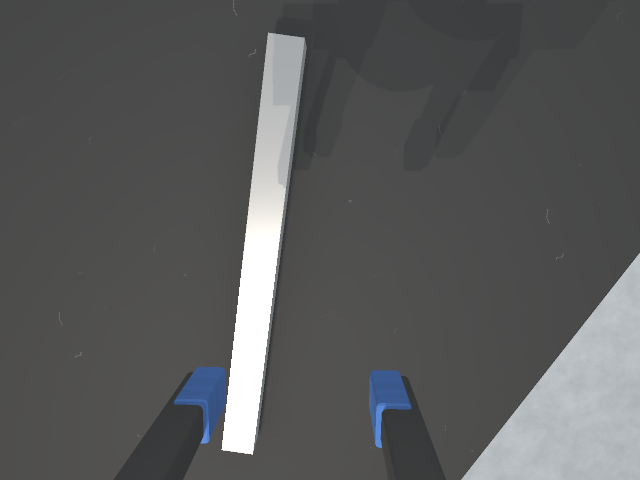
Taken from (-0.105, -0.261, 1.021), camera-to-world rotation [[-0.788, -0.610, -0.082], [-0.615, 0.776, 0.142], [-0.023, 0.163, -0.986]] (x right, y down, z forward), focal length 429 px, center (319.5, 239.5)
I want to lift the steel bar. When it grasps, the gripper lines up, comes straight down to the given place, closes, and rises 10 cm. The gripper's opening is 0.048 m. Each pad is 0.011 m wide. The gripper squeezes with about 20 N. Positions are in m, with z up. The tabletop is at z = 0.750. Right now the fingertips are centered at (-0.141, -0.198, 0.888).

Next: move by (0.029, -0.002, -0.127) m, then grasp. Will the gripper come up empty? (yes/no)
no

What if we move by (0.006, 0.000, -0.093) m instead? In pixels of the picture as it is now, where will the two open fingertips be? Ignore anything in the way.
(257, 294) and (344, 296)

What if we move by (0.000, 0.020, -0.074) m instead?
(238, 342) and (331, 343)

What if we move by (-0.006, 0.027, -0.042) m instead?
(224, 390) and (333, 393)

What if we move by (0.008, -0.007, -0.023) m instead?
(234, 331) and (359, 333)

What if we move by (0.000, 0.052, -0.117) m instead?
(221, 353) and (299, 354)

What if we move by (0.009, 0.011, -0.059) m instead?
(227, 329) and (329, 331)
